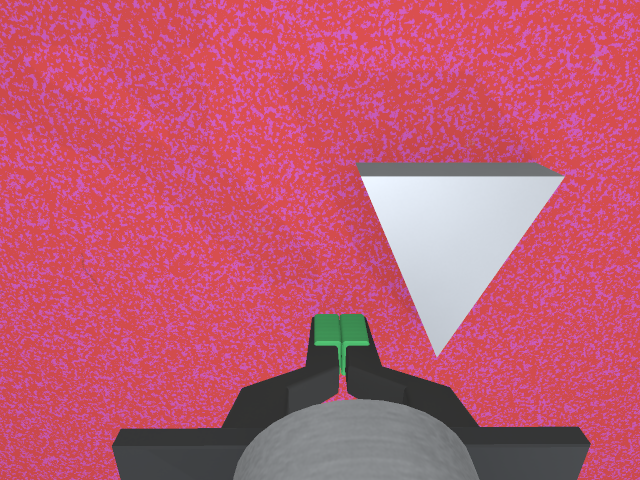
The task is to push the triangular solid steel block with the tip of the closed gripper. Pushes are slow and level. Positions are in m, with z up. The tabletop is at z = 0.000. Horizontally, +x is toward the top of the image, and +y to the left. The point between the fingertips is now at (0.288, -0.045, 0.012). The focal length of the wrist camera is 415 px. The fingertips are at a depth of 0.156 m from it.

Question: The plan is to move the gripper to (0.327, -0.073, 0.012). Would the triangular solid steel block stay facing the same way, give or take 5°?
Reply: No
